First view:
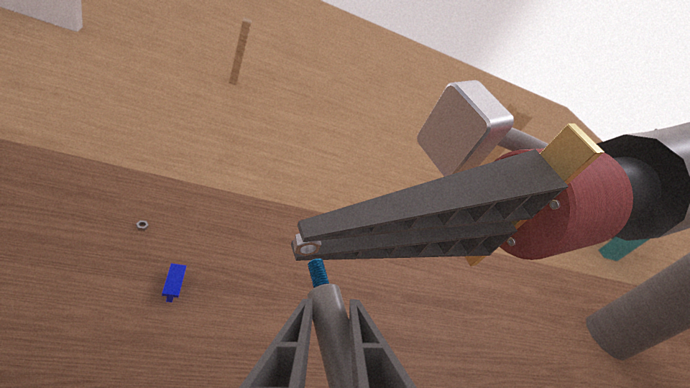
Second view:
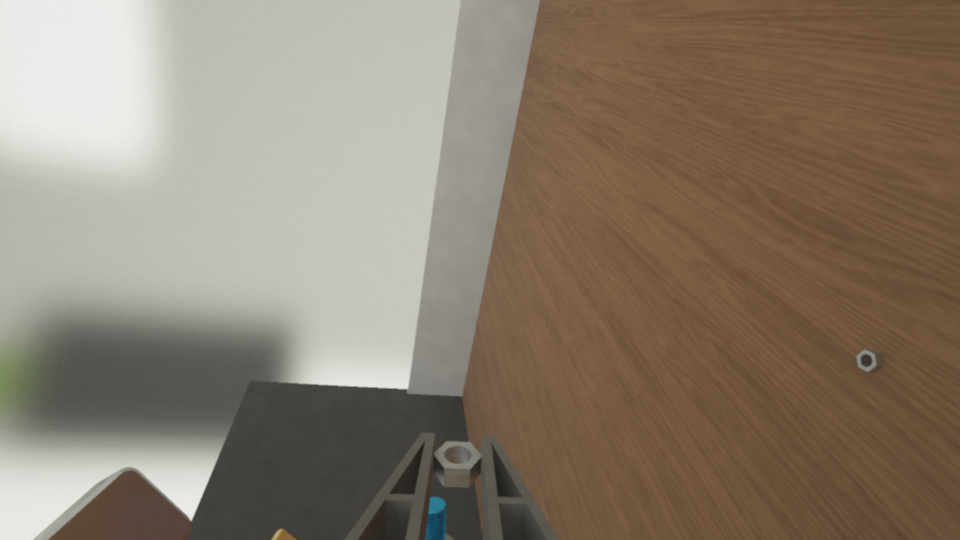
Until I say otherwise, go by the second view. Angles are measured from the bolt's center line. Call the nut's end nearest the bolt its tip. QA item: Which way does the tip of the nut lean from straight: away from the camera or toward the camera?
The tip leans 5.1° away from the camera.
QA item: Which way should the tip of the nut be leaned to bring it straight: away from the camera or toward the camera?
The tip should be leaned 5.1° toward the camera.
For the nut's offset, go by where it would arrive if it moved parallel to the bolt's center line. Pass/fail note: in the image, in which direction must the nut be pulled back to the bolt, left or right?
Left
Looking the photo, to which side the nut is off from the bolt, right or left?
Right
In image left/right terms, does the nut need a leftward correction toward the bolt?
Yes
